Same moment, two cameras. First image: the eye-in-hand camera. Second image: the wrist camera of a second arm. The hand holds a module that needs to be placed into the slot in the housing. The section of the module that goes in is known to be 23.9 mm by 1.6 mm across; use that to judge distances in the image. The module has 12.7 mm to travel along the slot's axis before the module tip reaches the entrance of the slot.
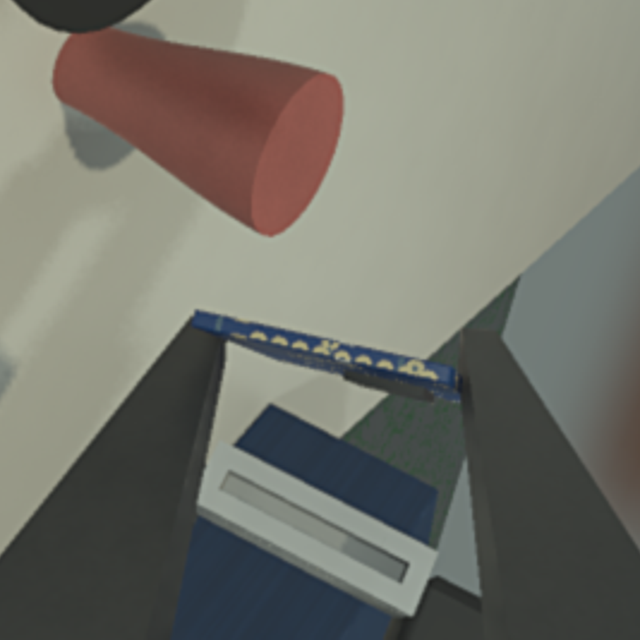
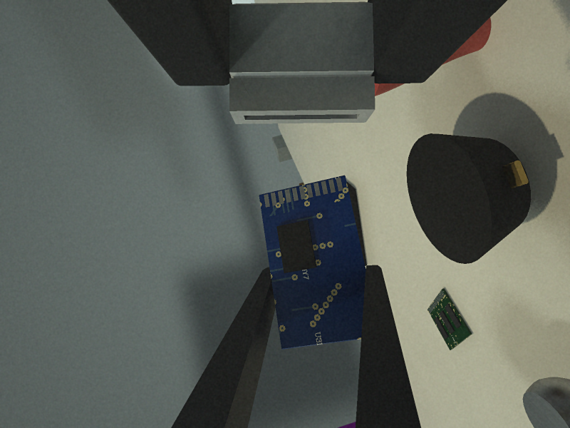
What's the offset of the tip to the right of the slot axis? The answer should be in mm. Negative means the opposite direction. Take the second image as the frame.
-0.2

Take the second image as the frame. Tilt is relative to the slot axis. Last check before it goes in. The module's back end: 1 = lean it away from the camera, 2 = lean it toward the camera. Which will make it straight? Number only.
1

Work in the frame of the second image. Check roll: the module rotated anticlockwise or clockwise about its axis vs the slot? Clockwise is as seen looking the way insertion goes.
anticlockwise

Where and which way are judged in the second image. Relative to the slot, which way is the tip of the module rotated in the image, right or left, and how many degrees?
Left, 9 degrees

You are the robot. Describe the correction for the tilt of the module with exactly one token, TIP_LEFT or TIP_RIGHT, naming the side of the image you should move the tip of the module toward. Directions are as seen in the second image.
TIP_RIGHT

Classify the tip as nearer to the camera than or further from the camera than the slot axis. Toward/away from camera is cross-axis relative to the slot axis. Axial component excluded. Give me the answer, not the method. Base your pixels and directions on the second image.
further

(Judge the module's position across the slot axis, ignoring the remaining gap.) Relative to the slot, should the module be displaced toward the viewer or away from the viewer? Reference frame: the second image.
Toward the viewer

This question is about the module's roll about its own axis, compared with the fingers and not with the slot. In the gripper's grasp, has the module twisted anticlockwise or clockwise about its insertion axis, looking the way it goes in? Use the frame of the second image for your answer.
Clockwise
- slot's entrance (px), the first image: (313, 525)
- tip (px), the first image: (376, 376)
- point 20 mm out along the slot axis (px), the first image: (321, 512)
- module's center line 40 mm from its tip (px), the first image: (318, 345)
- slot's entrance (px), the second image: (301, 117)
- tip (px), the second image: (301, 185)
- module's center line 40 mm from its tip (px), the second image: (329, 341)
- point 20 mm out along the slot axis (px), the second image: (302, 208)
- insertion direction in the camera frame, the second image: [-0.01, -1.00, 0.05]
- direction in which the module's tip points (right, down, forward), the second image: [-0.16, -0.96, 0.24]
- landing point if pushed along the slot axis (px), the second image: (300, 139)
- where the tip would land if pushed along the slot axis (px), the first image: (368, 394)

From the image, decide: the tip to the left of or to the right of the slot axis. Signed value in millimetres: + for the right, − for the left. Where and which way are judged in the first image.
6.8

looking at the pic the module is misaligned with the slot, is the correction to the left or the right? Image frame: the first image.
to the left

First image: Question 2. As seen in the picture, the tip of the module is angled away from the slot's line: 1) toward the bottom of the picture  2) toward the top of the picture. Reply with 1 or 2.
2

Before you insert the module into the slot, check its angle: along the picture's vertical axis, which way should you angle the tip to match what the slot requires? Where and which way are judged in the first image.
Down
